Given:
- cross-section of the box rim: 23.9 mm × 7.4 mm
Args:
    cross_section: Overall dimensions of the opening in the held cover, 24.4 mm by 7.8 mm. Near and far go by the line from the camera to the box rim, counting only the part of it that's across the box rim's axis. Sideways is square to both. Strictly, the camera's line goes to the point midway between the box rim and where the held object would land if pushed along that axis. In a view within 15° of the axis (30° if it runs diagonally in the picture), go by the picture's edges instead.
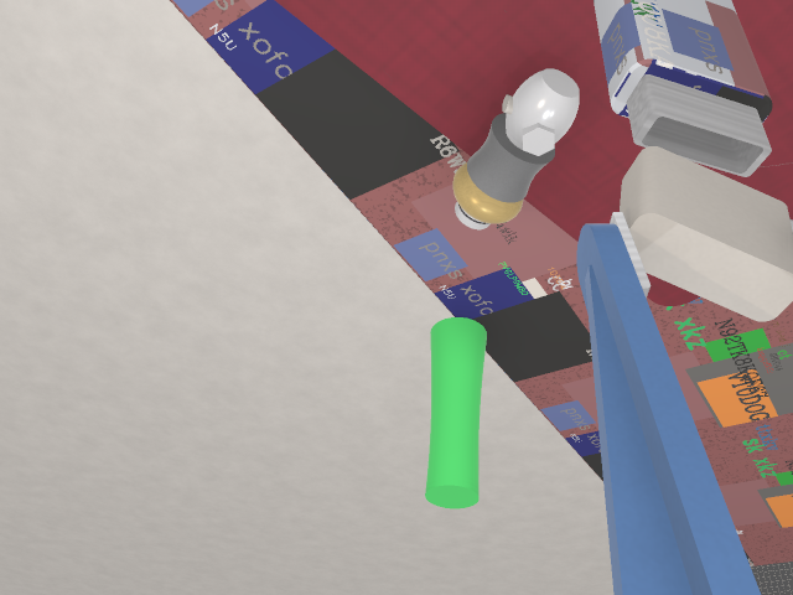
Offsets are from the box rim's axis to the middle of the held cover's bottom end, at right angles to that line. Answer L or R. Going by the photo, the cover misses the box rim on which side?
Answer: L

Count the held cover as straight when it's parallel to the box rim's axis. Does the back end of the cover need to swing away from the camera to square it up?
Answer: Yes

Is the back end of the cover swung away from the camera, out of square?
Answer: No

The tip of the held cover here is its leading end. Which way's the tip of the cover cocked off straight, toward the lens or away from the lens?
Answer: Away

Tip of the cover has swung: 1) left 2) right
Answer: 2

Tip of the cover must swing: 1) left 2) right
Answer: 1

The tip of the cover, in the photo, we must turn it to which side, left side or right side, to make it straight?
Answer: left

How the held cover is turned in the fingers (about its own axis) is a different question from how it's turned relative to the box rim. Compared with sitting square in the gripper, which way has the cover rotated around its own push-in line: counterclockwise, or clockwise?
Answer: It has rotated clockwise, by 18 degrees.

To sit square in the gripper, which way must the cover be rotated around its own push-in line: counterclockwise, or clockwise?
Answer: It must be rotated counterclockwise, by 18 degrees.
